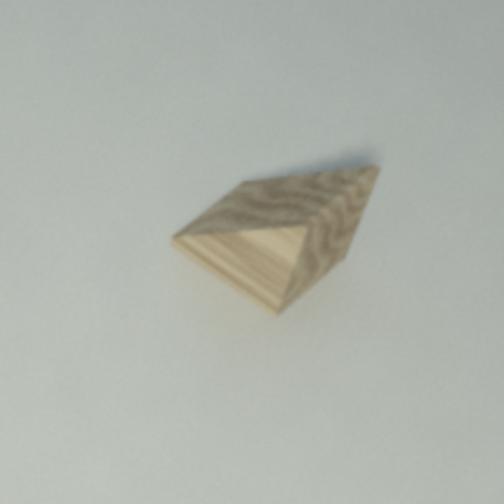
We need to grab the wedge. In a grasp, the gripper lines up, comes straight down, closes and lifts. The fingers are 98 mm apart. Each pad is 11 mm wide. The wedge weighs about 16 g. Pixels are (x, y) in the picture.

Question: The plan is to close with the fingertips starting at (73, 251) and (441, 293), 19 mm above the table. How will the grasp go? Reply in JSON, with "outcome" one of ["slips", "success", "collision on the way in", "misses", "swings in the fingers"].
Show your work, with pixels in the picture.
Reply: Way in: clear.
The fingers overlap it by 17 mm from their tips.
They meet a corner or a slope.
That's too steep for friction to hold.
Answer: {"outcome": "slips"}
